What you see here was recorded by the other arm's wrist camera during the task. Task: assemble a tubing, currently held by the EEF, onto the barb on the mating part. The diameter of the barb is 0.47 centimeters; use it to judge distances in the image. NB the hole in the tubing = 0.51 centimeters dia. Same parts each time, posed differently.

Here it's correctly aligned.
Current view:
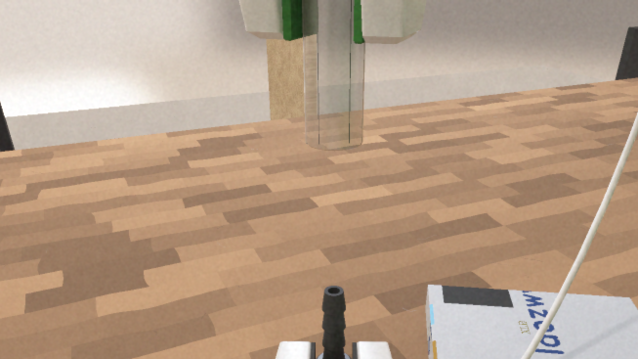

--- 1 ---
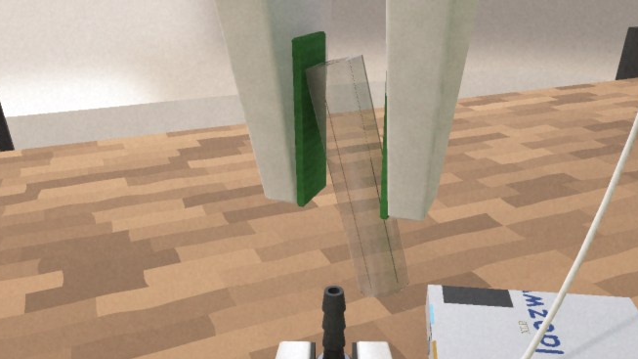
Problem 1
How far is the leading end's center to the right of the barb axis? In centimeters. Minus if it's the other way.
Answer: +0.95
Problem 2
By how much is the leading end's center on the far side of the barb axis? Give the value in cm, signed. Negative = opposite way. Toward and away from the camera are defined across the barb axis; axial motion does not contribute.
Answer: -0.10
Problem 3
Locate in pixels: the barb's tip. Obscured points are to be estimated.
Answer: (333, 290)
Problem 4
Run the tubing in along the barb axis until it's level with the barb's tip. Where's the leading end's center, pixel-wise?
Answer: (383, 295)
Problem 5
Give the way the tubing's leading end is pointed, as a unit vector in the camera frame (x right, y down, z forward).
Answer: [0.24, 0.90, 0.38]
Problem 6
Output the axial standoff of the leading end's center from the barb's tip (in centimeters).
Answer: 0.22

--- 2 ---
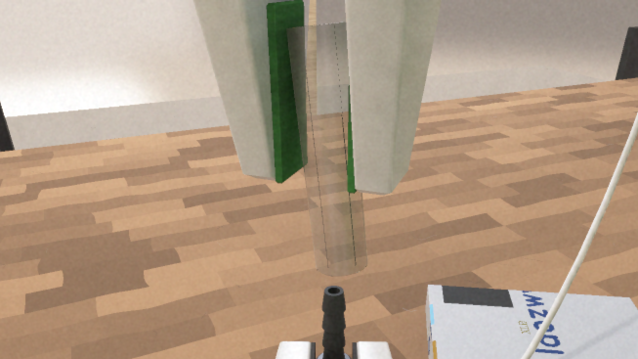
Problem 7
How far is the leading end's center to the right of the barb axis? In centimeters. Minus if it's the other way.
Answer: +0.15
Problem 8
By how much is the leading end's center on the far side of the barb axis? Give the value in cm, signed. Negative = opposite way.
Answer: -0.20
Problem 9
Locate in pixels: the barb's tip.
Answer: (333, 290)
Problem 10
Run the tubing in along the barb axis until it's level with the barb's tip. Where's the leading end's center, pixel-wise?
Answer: (341, 296)
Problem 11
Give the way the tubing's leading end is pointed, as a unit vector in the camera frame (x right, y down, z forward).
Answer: [0.10, 0.91, 0.39]
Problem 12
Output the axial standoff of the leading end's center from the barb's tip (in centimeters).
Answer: 0.67

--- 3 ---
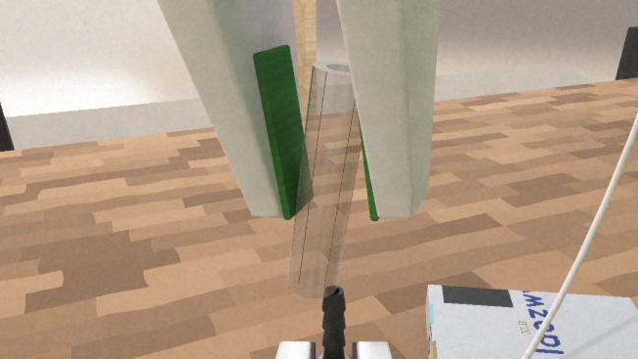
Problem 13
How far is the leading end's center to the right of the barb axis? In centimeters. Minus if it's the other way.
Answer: -0.42
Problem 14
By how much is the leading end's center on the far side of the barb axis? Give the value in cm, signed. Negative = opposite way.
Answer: +0.09
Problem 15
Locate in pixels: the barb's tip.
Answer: (333, 290)
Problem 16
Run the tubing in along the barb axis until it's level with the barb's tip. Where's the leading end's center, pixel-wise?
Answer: (311, 288)
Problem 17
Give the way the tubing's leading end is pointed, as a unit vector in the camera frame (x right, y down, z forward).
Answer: [-0.14, 0.86, 0.50]
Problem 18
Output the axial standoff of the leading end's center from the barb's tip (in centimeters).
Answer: 0.08

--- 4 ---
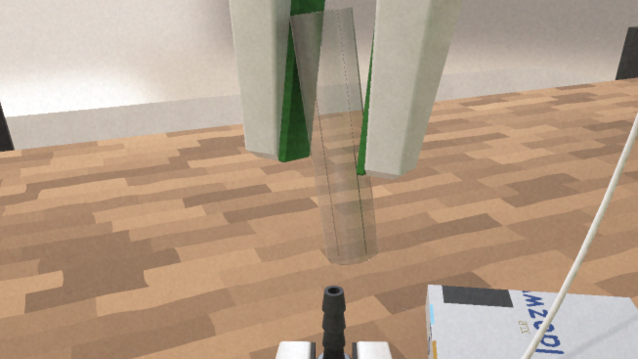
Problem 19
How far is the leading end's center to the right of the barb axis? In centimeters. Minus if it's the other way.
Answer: +0.34
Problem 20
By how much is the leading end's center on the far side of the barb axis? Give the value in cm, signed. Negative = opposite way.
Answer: -0.11
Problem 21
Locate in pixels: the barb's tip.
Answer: (333, 290)
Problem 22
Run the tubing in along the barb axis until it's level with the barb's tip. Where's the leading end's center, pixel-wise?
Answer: (351, 293)
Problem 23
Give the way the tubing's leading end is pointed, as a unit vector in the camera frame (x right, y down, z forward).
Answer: [0.13, 0.90, 0.42]
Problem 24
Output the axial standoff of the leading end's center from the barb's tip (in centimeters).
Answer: 0.86

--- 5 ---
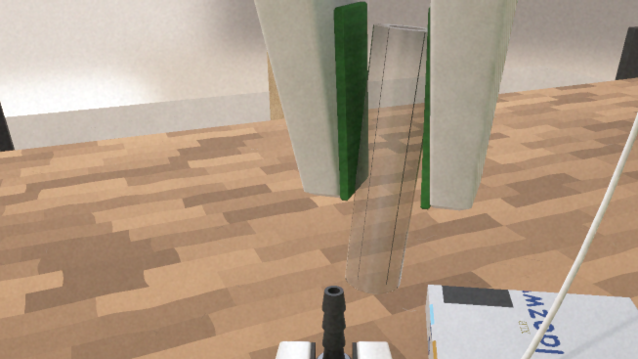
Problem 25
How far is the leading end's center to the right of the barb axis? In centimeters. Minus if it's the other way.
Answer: +0.69
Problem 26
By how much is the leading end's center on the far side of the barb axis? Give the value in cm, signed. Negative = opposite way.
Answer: -0.72
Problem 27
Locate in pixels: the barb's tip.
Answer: (333, 290)
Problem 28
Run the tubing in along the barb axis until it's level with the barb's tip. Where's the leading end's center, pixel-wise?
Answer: (370, 313)
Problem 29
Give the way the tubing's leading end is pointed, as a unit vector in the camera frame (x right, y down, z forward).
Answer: [-0.09, 0.89, 0.44]
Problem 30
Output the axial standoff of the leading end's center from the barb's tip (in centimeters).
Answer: 0.68

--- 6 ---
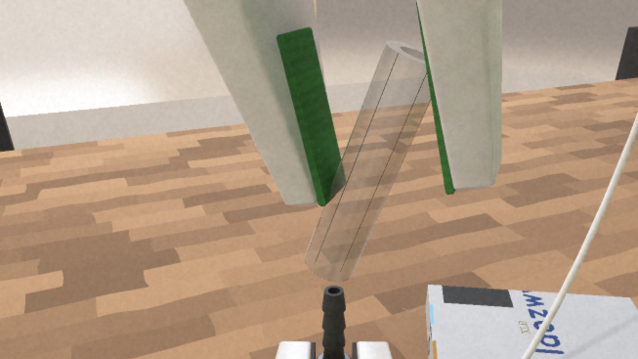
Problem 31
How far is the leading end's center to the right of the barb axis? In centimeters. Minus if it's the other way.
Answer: -0.11
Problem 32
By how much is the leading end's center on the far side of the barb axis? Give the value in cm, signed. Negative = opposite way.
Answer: +0.03
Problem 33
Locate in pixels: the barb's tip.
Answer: (333, 290)
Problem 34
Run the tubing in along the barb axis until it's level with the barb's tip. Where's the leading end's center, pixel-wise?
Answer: (328, 289)
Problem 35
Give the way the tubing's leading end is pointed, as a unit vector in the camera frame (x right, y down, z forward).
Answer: [-0.32, 0.79, 0.53]
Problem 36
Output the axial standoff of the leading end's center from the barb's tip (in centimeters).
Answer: 0.53

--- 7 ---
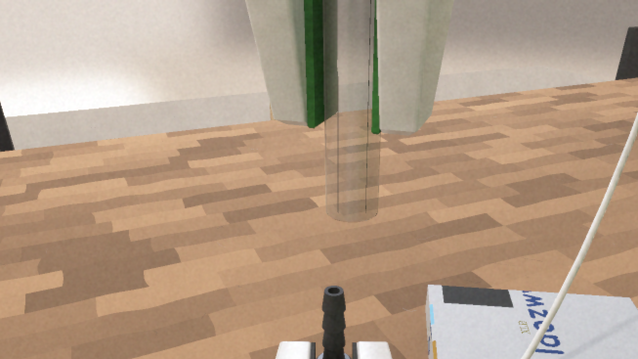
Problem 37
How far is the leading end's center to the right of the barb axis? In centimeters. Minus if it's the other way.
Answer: +0.32
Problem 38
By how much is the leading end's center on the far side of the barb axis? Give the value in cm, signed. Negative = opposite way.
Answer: +0.26
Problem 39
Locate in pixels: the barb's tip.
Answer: (333, 290)
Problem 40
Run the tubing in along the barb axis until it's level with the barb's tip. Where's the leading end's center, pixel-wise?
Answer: (350, 283)
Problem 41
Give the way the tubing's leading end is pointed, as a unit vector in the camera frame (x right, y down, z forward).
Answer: [0.01, 0.89, 0.46]
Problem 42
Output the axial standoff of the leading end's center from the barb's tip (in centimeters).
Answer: 1.52
